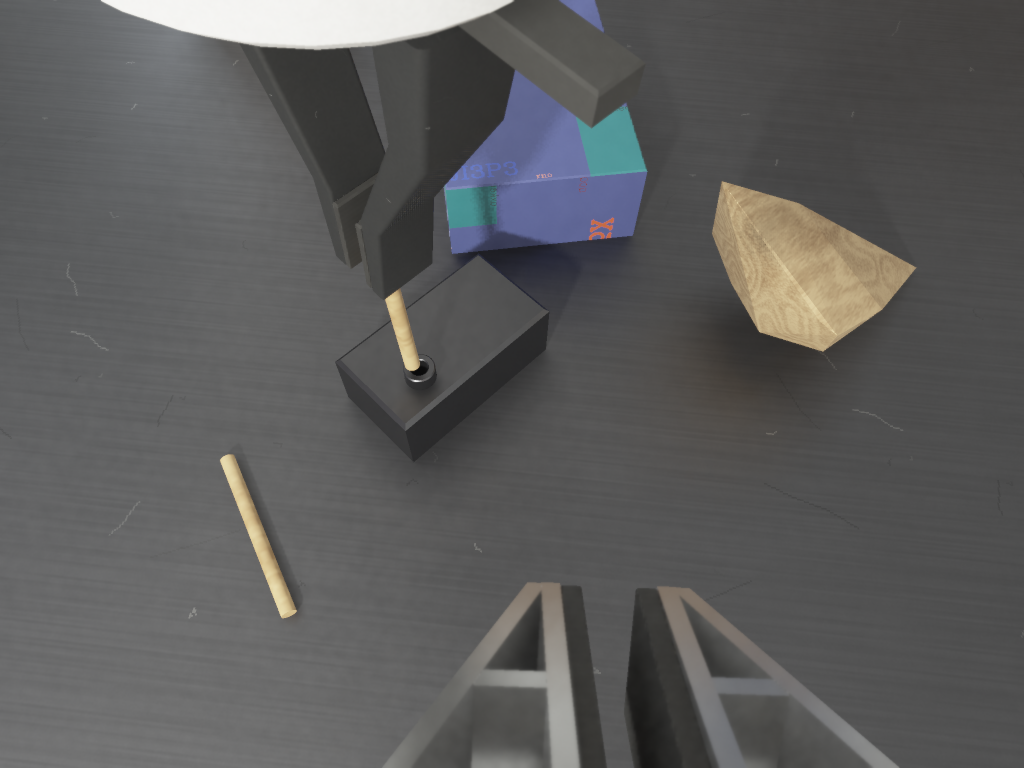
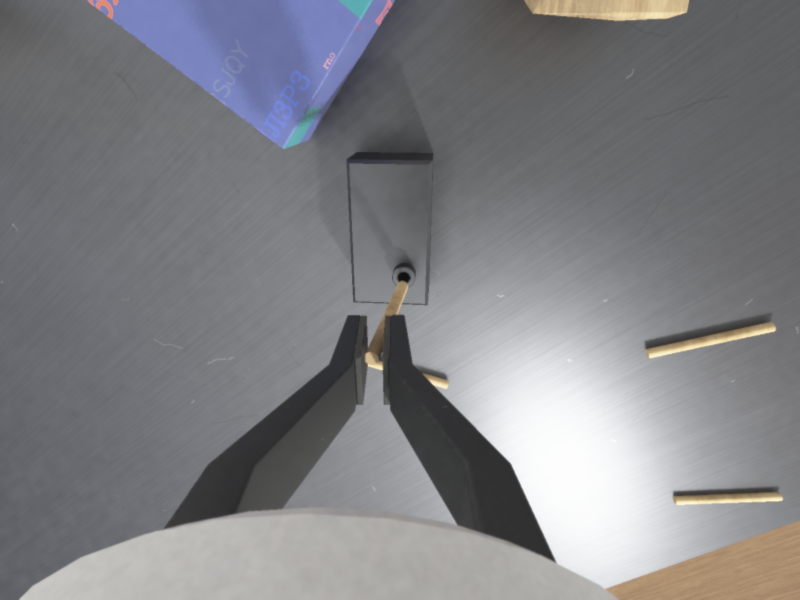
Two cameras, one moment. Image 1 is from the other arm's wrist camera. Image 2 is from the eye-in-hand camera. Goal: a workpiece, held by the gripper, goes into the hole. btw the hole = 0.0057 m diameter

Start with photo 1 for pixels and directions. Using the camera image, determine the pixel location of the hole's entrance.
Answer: (419, 367)
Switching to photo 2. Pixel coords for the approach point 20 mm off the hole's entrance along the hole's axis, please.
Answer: (399, 297)
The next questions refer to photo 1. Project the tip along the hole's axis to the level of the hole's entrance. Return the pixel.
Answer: (413, 371)
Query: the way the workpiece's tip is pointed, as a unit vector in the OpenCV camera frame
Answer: [0.05, 0.55, 0.84]
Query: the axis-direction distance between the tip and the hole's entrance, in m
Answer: 0.0041
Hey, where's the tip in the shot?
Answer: (412, 364)
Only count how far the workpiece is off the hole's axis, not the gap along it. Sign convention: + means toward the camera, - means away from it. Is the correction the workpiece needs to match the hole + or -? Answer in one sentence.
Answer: The correction is -.
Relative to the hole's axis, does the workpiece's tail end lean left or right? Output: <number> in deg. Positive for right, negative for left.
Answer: -2
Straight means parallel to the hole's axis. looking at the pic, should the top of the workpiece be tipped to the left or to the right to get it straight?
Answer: right
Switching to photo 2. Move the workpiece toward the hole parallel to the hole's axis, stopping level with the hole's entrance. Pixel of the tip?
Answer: (403, 282)
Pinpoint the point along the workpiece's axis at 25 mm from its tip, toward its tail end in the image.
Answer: (391, 311)
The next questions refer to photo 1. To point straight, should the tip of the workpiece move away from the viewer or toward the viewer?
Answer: away
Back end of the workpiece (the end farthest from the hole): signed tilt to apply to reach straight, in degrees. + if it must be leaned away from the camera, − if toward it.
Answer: -4°
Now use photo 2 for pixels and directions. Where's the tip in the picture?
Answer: (402, 286)
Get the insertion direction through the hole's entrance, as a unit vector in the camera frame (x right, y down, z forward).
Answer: [0.09, -0.43, 0.90]
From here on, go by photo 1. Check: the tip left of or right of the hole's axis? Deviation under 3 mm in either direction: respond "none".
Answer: none
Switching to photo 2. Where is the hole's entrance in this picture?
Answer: (403, 278)
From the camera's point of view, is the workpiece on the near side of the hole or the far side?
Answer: The far side.
